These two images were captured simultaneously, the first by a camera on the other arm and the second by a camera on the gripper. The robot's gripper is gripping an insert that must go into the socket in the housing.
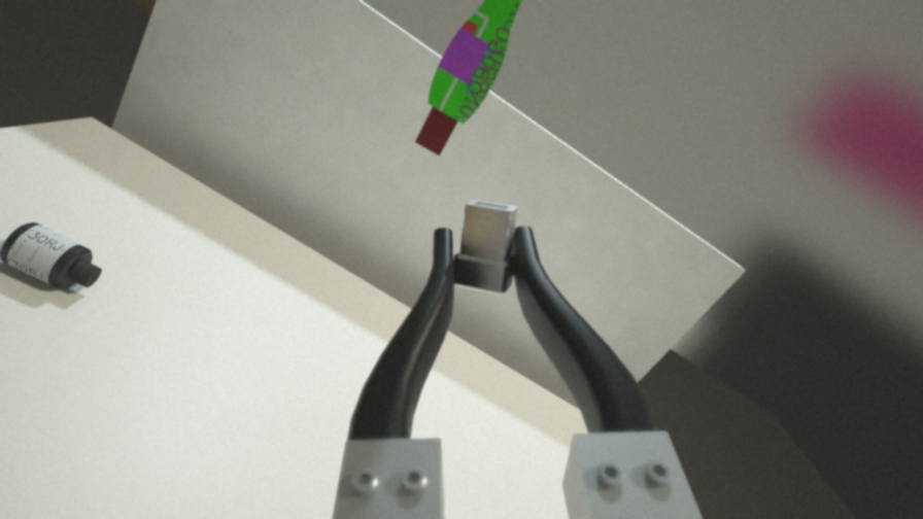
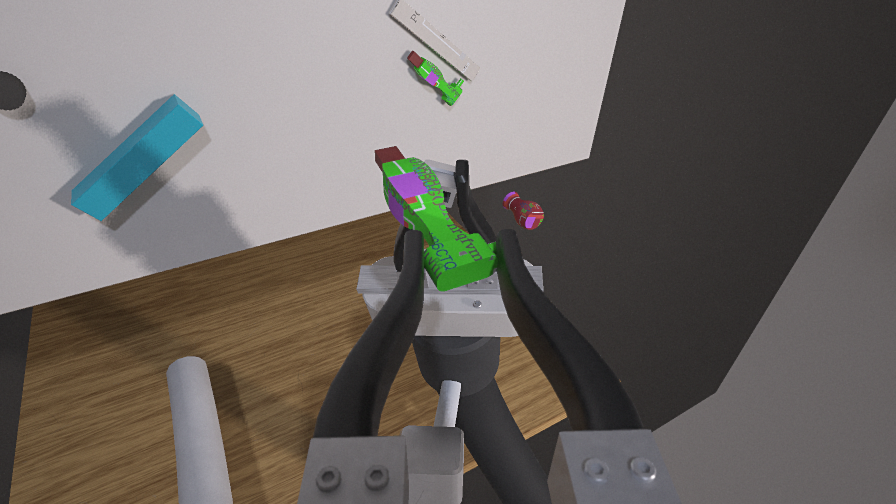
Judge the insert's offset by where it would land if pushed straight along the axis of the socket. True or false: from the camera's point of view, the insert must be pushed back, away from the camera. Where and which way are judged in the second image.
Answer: True

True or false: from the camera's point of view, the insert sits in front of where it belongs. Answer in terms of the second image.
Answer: True

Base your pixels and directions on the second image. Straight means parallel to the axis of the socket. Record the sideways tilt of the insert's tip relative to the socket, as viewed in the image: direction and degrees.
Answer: Left, 23.5°

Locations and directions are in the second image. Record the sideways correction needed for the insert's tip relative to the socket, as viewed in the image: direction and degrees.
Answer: Right, 23.5°

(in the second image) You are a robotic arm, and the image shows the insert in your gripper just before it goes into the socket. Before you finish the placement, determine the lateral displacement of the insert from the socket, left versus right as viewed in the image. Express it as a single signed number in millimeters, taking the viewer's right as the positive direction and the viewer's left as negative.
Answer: -22.4 mm

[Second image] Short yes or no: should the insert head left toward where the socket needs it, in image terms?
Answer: No

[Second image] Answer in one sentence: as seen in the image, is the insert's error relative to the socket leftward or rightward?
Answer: Its error is leftward.

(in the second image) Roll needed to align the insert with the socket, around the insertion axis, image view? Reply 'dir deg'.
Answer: cw 15.4

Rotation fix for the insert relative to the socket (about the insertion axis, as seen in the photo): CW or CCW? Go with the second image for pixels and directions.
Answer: CW

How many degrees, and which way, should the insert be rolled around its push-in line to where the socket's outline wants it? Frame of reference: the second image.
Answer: 15.4° clockwise.

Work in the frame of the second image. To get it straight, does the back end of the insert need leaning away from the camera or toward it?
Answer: Toward the camera

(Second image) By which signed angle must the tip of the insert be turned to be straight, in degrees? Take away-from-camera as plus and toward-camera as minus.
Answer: +11.6°
